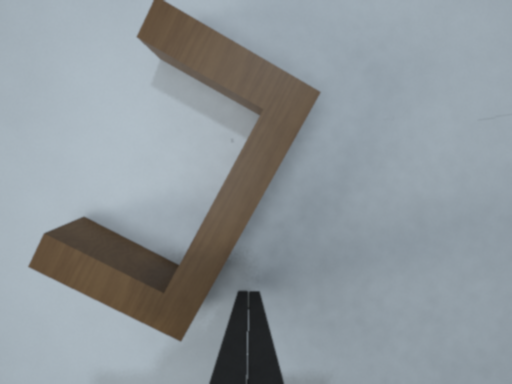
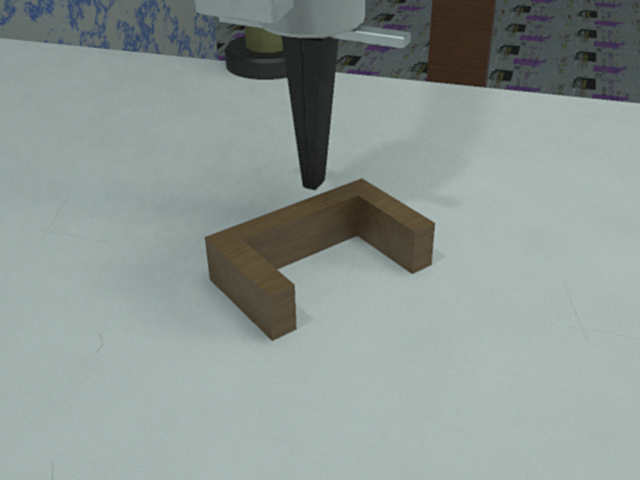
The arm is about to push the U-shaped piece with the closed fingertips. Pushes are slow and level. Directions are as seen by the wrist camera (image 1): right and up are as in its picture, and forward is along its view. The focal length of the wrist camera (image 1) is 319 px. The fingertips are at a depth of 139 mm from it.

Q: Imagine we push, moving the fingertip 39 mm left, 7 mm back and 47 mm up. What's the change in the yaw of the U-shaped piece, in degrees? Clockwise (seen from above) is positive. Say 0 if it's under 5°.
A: 24

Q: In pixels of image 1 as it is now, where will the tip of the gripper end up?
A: (153, 199)

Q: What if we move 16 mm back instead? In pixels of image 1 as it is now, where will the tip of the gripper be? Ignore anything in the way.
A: (247, 319)

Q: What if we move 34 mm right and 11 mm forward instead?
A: (320, 297)

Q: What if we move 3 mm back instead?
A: (248, 308)
